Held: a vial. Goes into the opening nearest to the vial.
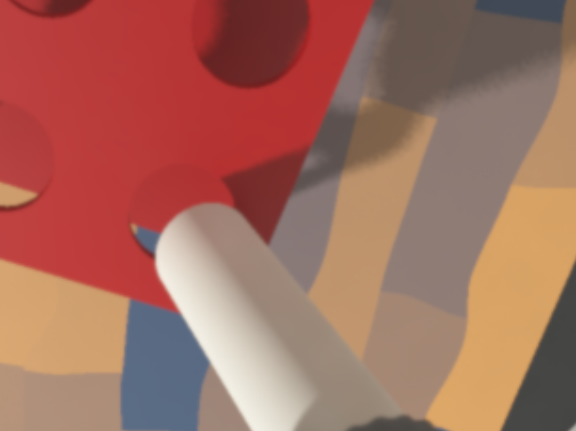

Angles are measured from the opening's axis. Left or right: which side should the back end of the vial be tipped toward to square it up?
Left
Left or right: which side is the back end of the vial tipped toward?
Right
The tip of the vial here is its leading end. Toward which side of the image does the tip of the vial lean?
Left
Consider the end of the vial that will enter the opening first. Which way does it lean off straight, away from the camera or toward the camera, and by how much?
Toward the camera, 2°
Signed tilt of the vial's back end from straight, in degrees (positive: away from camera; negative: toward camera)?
+2°
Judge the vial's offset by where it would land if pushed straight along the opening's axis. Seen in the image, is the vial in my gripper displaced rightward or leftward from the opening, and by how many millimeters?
Rightward, 3.9 mm
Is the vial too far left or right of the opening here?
right
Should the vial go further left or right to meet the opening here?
left
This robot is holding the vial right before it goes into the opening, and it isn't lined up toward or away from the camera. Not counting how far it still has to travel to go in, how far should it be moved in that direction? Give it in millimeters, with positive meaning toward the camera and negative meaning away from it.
+5.4 mm
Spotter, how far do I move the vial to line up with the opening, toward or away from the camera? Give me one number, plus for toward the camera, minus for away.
+5.4 mm
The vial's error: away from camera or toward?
Away from the camera.
